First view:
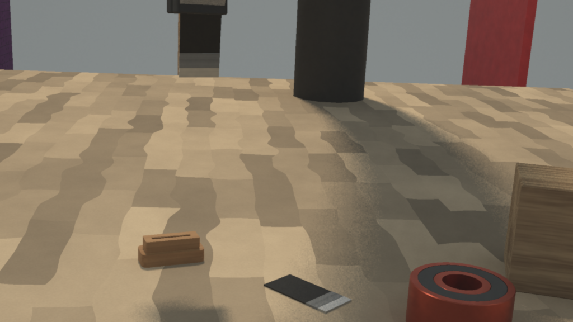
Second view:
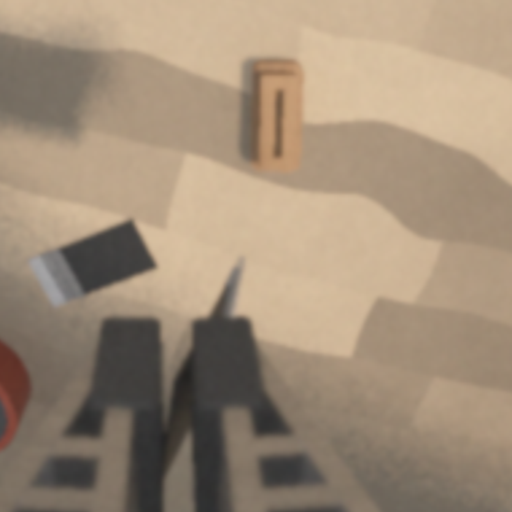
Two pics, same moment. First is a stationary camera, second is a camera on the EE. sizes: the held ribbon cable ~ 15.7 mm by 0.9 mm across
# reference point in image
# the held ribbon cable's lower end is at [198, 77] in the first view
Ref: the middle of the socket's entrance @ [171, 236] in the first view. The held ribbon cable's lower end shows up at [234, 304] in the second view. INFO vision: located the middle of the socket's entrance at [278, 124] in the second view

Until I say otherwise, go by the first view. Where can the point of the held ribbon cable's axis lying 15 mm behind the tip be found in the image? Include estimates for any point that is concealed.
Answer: [200, 40]
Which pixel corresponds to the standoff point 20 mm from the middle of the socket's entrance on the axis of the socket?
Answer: [171, 191]
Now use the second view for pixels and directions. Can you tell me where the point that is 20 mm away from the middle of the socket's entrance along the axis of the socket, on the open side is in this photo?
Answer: [284, 149]
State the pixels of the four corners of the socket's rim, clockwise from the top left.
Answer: [275, 89], [283, 89], [280, 157], [273, 157]
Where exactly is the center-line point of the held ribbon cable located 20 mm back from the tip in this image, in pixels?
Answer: [198, 375]
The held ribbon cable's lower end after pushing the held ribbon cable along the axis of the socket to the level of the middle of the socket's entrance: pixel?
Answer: [233, 156]
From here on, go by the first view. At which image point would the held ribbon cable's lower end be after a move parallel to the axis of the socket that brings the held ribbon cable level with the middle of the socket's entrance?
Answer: [196, 243]
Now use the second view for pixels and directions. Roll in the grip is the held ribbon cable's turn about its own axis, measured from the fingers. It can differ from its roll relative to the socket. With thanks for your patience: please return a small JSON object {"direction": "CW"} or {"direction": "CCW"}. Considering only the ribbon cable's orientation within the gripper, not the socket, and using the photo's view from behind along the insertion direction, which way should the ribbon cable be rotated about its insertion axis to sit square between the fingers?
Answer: {"direction": "CCW"}
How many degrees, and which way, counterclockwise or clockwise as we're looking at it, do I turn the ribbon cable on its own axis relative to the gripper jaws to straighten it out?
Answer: 8 degrees counterclockwise
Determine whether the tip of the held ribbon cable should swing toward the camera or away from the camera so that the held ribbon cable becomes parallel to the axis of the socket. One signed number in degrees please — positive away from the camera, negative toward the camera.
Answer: -4
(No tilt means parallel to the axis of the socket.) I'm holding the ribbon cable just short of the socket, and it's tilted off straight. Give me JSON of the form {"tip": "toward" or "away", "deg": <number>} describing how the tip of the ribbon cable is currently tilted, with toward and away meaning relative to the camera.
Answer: {"tip": "away", "deg": 4}
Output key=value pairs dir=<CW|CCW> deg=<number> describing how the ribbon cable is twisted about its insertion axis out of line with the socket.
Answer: dir=CW deg=8
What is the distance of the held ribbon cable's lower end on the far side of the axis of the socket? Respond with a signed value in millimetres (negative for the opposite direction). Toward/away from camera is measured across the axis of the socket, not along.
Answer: 6.6
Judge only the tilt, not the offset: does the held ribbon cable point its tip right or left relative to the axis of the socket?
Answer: right
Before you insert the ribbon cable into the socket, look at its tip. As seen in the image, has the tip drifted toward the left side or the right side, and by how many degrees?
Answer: The right side, 12 degrees
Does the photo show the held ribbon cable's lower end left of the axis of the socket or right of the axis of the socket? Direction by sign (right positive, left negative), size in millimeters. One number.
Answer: -11.5
